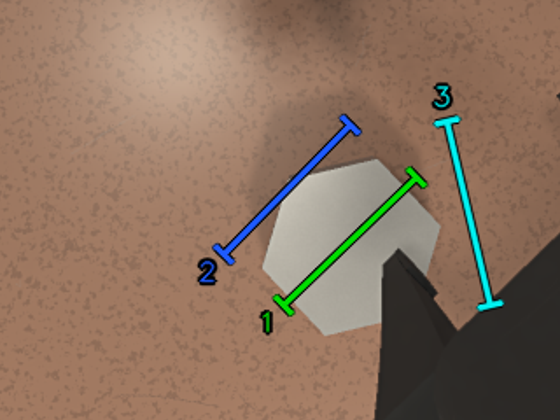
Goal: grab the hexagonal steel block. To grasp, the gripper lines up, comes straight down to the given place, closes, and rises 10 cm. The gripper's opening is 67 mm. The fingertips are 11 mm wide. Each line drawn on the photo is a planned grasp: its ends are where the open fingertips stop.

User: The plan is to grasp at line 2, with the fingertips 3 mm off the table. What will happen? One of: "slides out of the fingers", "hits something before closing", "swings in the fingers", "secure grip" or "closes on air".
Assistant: slides out of the fingers
